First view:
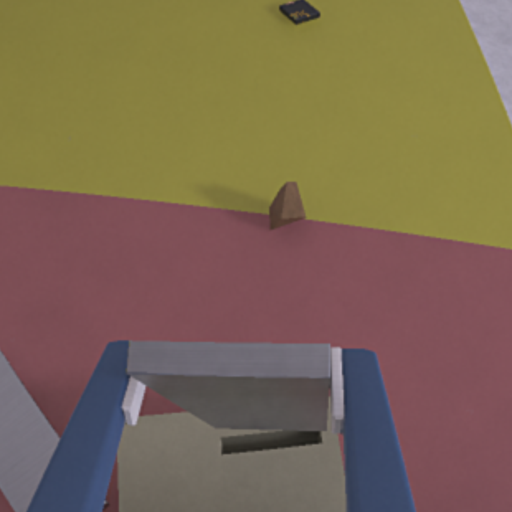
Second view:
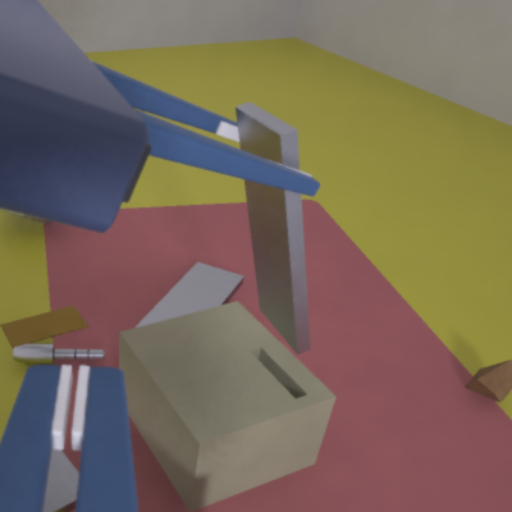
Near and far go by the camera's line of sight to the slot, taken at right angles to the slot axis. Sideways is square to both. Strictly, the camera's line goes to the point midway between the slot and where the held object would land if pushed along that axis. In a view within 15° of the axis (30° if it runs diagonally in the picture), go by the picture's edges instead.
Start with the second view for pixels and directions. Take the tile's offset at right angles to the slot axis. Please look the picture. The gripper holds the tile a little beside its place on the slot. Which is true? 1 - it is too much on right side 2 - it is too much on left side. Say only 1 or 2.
2
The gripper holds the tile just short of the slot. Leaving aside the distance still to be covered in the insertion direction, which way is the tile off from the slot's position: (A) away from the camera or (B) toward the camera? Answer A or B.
B
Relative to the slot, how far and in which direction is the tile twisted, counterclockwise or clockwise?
It's twisted 8.9° clockwise.
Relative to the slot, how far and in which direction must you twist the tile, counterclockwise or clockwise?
Twist it 8.9° counterclockwise.
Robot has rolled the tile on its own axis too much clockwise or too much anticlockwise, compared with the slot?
clockwise
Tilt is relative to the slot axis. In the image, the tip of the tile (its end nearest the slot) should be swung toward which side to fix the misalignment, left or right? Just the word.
left
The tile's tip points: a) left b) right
b
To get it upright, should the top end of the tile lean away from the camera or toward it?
away
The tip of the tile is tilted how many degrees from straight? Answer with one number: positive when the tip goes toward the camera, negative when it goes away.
-5.4°
